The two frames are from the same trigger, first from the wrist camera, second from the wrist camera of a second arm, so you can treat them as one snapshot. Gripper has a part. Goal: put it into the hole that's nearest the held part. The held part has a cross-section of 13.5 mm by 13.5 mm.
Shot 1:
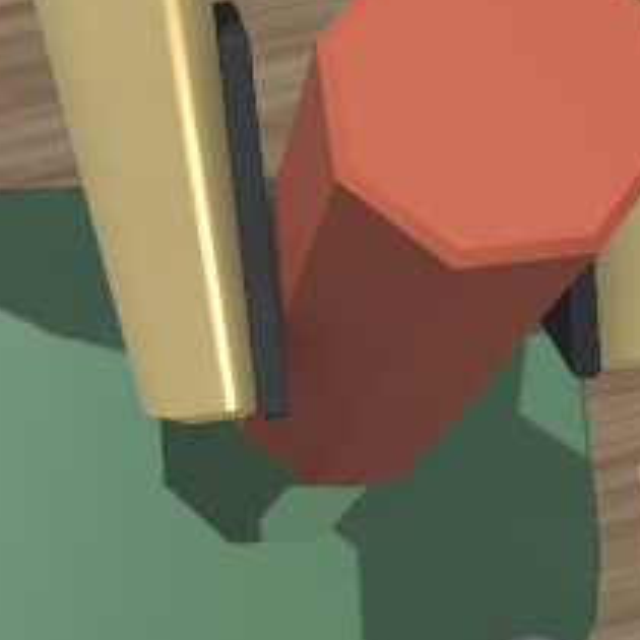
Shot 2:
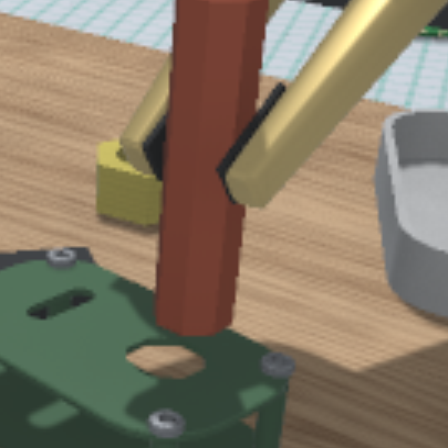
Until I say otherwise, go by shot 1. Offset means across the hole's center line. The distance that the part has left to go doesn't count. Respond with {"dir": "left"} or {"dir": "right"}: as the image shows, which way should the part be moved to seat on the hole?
{"dir": "left"}
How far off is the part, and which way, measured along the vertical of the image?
1.9 mm toward the top
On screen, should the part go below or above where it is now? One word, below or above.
below
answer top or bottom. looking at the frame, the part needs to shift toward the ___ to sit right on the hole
bottom
